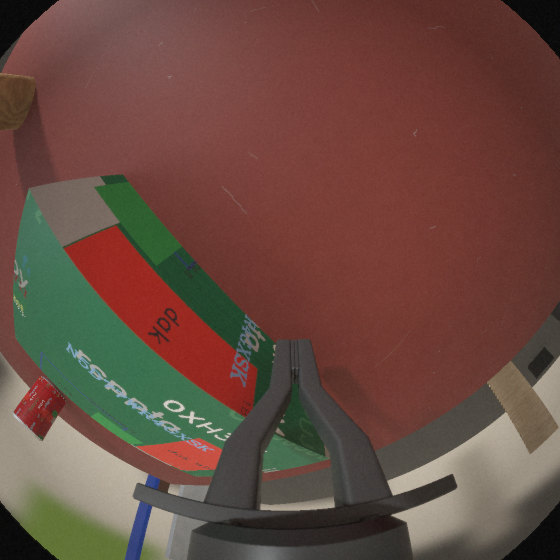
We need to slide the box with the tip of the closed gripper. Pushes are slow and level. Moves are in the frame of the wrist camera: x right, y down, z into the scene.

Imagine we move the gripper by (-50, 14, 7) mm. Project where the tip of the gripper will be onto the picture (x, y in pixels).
(204, 363)

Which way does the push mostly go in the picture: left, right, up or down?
left

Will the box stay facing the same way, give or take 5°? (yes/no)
yes
